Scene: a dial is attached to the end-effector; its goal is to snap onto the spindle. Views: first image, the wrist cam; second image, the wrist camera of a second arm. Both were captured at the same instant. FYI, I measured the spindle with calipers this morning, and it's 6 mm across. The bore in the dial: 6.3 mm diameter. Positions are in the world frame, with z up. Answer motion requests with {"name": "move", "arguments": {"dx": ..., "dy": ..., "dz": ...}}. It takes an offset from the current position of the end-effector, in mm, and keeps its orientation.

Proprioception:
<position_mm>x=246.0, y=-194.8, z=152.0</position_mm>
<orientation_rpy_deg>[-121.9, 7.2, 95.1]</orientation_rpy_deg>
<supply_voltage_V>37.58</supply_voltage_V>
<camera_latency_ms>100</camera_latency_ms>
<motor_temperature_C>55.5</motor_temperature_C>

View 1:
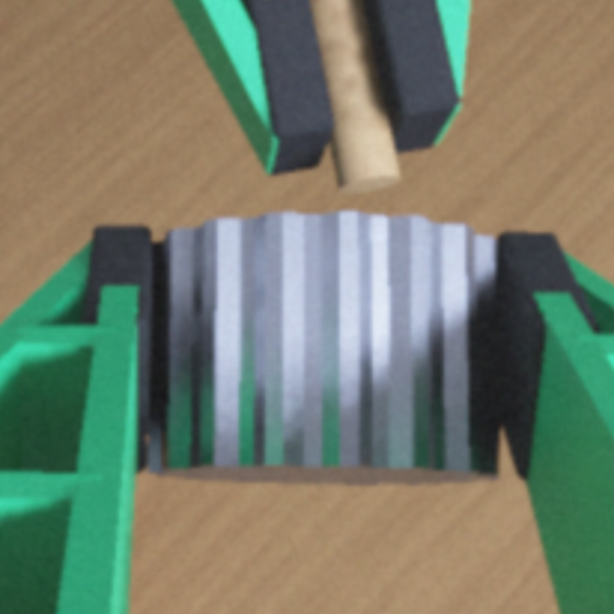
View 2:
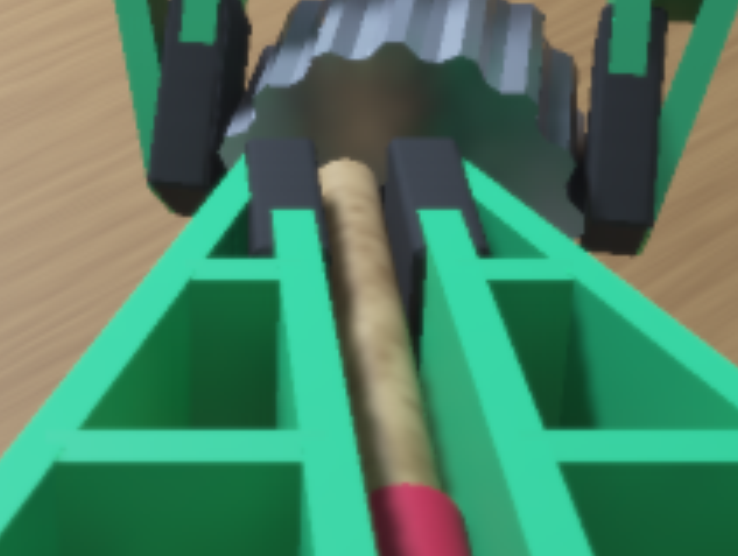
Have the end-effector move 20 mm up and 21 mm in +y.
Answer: {"name": "move", "arguments": {"dx": 0.0, "dy": 21.0, "dz": 20.0}}
